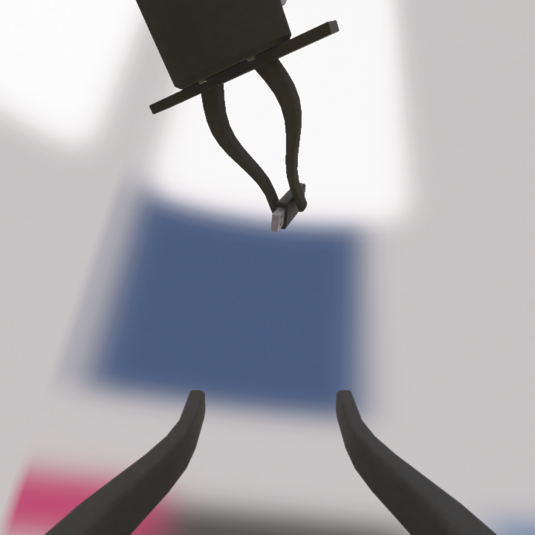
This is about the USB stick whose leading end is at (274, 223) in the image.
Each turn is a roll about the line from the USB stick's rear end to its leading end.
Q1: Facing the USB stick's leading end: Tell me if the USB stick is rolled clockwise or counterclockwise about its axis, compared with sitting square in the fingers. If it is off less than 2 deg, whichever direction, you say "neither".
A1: Clockwise
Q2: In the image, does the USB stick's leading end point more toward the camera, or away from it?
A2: Toward
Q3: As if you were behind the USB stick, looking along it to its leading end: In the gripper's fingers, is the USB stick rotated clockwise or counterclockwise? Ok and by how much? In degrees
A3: Counterclockwise, 27 deg
